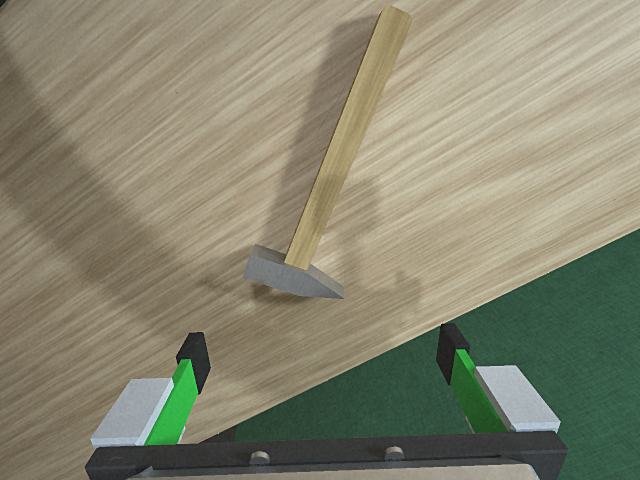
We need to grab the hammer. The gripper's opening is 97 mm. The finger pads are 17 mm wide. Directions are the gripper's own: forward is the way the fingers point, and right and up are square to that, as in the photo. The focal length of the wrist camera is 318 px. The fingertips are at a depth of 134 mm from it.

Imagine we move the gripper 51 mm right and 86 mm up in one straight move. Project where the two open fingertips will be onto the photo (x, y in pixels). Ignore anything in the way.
[322, 129] and [624, 119]

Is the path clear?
Yes.
